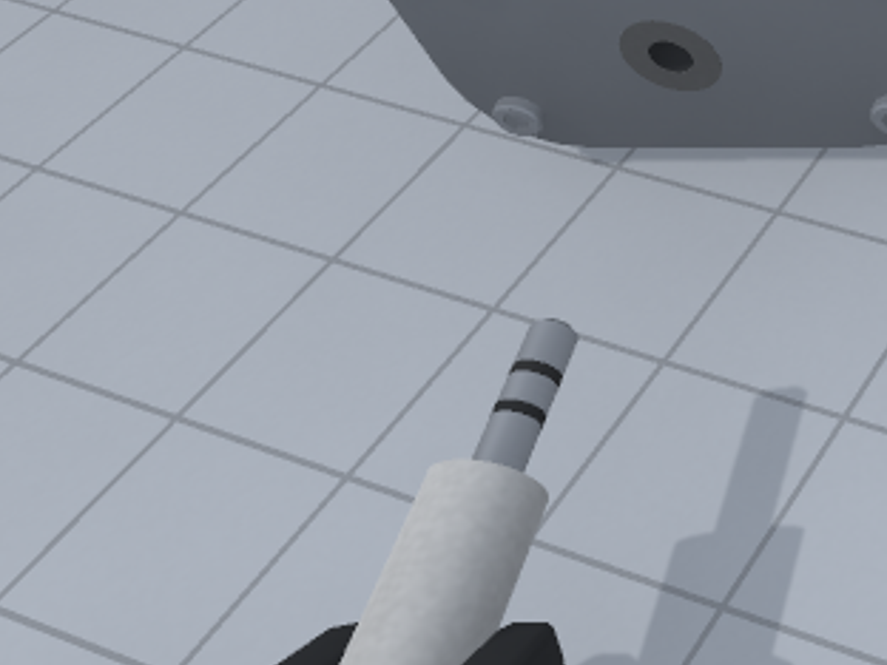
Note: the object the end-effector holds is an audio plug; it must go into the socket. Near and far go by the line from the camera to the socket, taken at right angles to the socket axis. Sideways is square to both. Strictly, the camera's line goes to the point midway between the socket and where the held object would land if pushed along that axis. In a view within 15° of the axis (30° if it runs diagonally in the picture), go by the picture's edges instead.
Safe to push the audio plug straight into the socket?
Yes. It's lined up and straight, so slide it straight in.
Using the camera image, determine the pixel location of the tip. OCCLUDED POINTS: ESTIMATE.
(556, 327)
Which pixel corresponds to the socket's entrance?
(671, 56)
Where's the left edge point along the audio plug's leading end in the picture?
(539, 322)
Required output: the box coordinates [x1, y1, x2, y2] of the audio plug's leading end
[539, 318, 573, 336]
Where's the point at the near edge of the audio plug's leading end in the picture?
(559, 320)
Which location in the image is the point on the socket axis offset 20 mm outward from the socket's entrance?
(599, 225)
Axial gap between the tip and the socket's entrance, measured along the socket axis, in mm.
30.3 mm
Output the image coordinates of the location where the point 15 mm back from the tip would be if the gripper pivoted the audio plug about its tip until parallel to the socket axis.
(483, 499)
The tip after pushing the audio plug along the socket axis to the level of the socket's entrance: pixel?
(670, 56)
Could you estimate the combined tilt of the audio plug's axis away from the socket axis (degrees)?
0.0
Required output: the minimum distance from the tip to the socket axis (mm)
0.0
